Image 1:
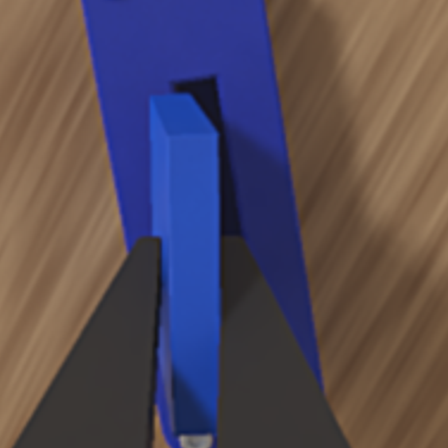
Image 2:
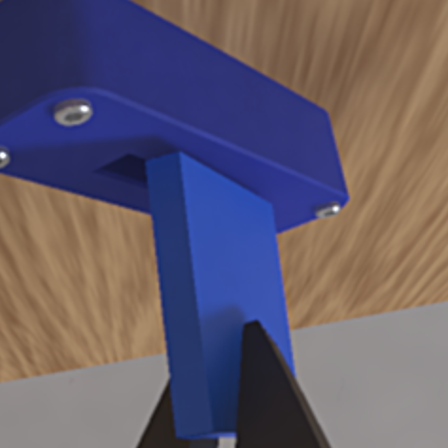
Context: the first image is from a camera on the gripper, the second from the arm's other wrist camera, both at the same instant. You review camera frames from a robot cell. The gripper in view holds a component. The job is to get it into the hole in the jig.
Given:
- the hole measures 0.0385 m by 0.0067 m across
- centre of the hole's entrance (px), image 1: (215, 200)
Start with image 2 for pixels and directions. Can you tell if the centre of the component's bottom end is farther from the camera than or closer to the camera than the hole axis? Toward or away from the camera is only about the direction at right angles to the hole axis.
closer
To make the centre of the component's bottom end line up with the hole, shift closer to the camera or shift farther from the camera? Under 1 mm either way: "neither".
farther
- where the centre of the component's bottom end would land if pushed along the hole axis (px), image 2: (212, 171)
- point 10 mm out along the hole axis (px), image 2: (192, 238)
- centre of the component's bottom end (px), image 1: (171, 215)
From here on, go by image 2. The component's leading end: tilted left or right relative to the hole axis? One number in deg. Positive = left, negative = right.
-4
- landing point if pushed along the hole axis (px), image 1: (171, 212)
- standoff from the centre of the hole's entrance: 2 mm
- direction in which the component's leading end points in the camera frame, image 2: [-0.13, -0.97, 0.18]
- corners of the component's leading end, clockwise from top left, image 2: (145, 160), (179, 150), (271, 203), (242, 210)
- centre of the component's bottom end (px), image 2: (214, 183)
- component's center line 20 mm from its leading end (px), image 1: (180, 245)
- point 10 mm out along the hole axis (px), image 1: (215, 215)
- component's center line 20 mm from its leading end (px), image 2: (228, 295)
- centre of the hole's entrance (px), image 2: (182, 186)
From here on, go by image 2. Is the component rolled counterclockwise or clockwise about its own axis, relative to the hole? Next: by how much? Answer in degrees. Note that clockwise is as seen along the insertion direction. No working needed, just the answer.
9 degrees clockwise
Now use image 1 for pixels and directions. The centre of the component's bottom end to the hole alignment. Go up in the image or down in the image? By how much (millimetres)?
2 mm up
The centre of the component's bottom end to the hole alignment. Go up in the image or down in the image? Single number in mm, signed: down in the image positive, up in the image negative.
-2
